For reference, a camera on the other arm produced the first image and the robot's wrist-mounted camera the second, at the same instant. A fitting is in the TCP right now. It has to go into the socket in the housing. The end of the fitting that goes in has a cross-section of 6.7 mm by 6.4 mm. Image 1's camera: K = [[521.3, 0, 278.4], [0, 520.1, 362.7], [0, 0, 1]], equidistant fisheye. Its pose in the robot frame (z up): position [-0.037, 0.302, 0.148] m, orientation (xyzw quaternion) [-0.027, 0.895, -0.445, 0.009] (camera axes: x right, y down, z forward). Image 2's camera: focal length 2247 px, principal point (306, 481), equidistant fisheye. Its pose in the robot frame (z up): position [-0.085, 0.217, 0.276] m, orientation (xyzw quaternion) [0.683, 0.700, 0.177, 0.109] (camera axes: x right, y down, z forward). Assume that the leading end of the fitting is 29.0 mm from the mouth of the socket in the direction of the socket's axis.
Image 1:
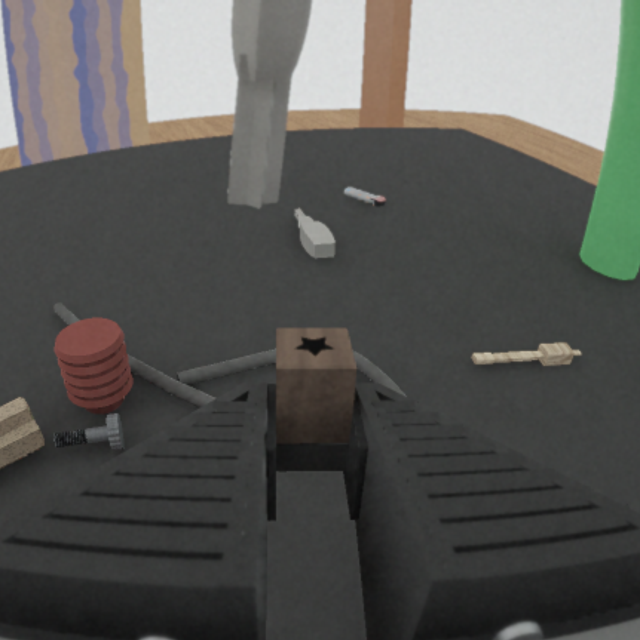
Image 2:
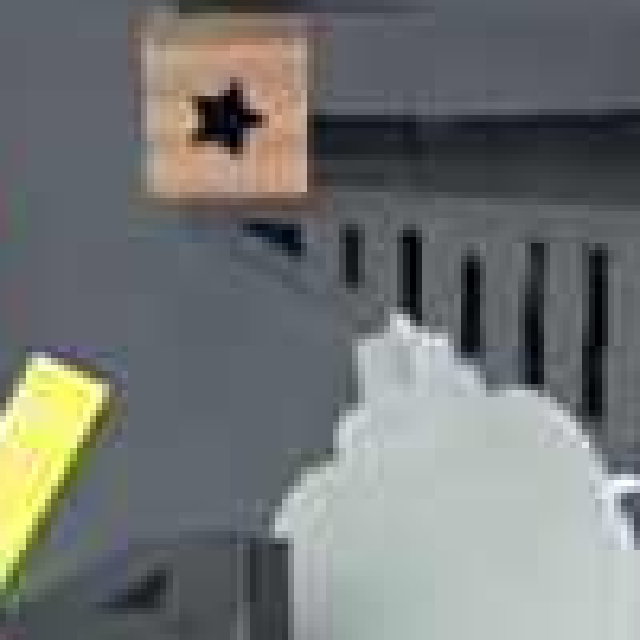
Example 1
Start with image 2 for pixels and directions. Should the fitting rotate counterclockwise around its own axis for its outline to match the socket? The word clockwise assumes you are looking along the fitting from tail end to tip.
no
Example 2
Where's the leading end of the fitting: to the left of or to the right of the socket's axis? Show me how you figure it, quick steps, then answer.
Tip at (400, 351), socket at (225, 119)
Gap along the axis ≈ 29.0 mm
Pushed straight in, it lands at (386, 229)
Its miss has a component of 159.6 px right
Scale that way ≈ 12.02 px/mm
Offset = 159.6 / 12.02 = 13.3 mm
Answer: right
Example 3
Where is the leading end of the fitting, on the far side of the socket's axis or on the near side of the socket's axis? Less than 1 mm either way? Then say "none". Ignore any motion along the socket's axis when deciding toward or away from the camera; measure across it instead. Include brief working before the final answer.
Image 2: tip at (400, 351), socket at (225, 119)
Image 1: tip at (250, 200), socket at (314, 345)
Let g be the gap along the axis, d the offset away from image 2's camera, and s the offset to the right in image 2
s ≈ 13.3 mm
In image 2 it looks 15.0 mm out along the axis: 0.26 g + 0.96 d - 0.13 s = 15.0
In image 1 it looks 18.1 mm out along the axis: 0.87 g - 0.04 d - 0.5 s = 18.1
Solving: g = 28.9 mm, d = 9.6 mm
Answer: far side
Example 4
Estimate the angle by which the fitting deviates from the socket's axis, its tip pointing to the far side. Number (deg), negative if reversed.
6
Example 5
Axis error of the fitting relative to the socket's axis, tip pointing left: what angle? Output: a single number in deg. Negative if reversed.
1
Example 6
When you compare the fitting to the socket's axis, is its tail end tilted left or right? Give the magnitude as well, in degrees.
right, 1°
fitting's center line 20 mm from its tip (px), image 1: (265, 43)
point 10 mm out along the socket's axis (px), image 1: (316, 293)
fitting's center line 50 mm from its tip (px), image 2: (467, 602)
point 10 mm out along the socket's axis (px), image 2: (221, 152)
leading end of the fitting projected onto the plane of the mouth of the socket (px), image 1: (255, 389)
